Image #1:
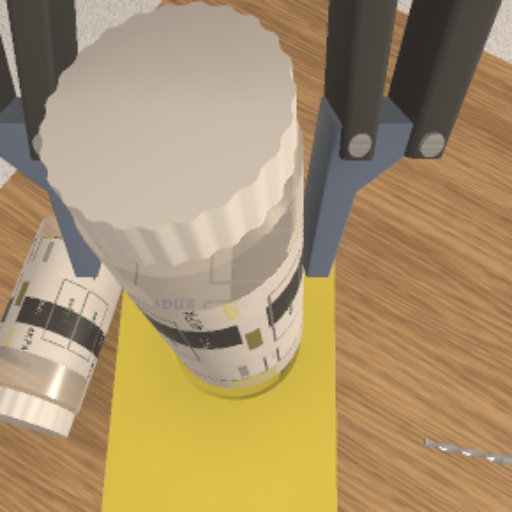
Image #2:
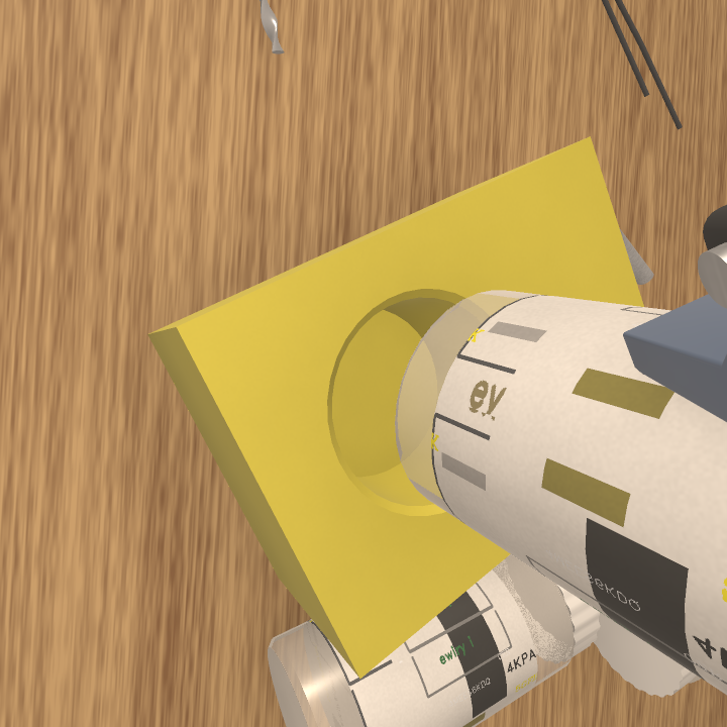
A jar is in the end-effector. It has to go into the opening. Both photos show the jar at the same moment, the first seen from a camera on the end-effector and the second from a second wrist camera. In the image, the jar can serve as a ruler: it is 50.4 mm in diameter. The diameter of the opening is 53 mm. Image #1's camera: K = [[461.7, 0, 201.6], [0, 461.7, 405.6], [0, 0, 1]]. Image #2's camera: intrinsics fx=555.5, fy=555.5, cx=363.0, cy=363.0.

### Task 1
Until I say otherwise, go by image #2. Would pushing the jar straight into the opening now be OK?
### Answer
Not yet. Swing the jar's back end 9° toward the top of the picture and 8° nearer to the camera, pivoting on its leading end. Move the jar 2.2 mm toward the bottom of the picture and 2.5 mm nearer to the camera. Then guide it straight in.
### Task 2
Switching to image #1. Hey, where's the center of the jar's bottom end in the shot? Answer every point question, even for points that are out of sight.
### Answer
(237, 328)
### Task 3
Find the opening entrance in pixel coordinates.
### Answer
(234, 335)
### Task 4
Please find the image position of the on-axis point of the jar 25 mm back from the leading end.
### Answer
(227, 300)
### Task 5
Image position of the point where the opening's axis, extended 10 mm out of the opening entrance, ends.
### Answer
(235, 326)
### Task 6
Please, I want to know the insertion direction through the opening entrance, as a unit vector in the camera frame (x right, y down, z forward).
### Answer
[0.00, 0.22, 0.97]
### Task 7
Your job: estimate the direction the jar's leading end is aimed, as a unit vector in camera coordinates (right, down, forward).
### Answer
[0.21, 0.22, 0.95]
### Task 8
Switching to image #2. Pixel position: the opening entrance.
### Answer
(432, 402)
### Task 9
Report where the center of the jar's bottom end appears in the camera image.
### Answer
(481, 400)
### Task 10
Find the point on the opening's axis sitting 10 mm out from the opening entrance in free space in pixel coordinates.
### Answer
(455, 406)
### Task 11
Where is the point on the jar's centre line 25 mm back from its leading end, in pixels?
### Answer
(573, 434)
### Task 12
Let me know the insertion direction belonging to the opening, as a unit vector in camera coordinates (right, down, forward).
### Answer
[-0.44, -0.02, 0.90]
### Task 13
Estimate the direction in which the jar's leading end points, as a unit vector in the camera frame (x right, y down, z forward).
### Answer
[-0.52, -0.20, 0.83]
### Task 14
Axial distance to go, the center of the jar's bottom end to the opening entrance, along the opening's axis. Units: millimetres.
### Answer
15.9 mm
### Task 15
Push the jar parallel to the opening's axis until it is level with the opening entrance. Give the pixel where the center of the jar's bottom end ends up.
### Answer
(441, 395)
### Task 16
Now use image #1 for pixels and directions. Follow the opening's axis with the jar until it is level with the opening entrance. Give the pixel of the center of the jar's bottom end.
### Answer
(234, 342)
